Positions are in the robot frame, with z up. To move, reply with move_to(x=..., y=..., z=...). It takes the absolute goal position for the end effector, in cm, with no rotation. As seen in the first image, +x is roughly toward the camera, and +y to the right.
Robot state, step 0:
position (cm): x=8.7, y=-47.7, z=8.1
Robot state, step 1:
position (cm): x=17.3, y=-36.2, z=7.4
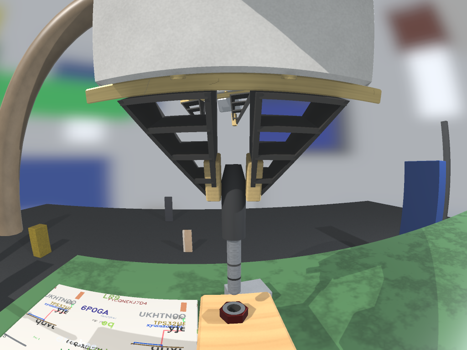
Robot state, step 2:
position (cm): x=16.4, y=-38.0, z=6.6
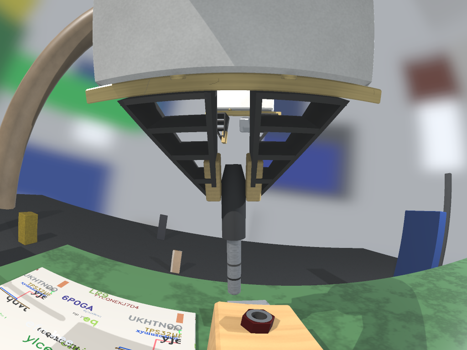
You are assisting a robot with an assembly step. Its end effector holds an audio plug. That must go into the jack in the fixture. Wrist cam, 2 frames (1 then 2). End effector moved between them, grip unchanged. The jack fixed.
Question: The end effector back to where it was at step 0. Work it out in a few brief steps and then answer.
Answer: Now at x=16.4, y=-38.0, z=6.6
Move by x=-7.7, y=-9.7, z=1.5
x: 16.4 - 7.7 = 8.7
y: -38.0 - 9.7 = -47.7
z: 6.6 + 1.5 = 8.1
Answer: move_to(x=8.7, y=-47.7, z=8.1)

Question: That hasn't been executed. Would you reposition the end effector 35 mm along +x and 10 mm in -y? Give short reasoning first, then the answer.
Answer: Now at x=16.4, y=-38.0, z=6.6
Move by x=3.5, y=-1.0, z=0.0
x: 16.4 + 3.5 = 19.9
y: -38.0 - 1.0 = -39.0
z: 6.6 + 0.0 = 6.6
Answer: move_to(x=19.9, y=-39.0, z=6.6)
